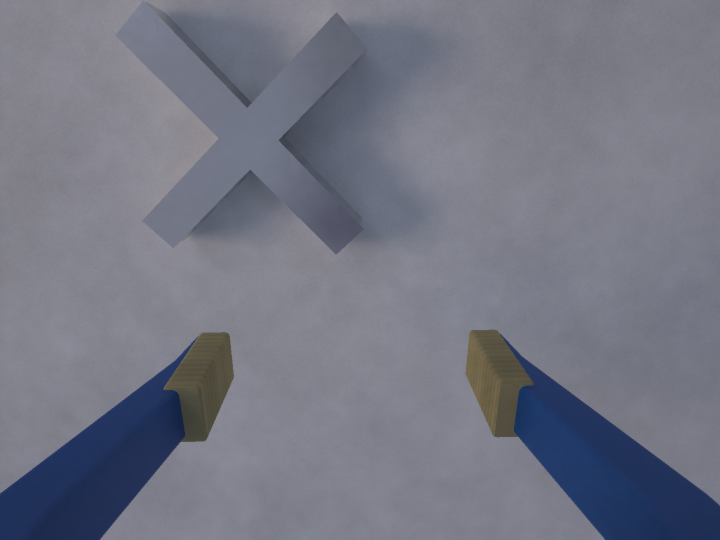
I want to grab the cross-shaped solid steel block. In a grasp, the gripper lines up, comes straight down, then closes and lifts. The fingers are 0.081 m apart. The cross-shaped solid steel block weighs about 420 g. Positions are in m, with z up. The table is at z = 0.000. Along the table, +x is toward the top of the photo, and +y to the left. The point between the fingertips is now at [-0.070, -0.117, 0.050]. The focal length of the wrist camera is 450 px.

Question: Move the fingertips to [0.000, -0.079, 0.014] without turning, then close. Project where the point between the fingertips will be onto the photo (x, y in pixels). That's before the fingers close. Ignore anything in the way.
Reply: [246, 139]

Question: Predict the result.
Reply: It's held firmly, and lifts cleanly.

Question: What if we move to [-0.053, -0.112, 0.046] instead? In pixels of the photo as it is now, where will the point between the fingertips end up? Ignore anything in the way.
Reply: [337, 305]

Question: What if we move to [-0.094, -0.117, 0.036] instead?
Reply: [350, 390]

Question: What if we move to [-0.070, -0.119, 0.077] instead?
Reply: [359, 401]

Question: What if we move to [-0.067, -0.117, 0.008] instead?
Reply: [349, 300]

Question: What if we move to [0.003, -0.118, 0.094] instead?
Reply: [353, 142]

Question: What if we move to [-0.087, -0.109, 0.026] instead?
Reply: [331, 362]

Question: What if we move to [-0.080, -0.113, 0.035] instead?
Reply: [341, 358]
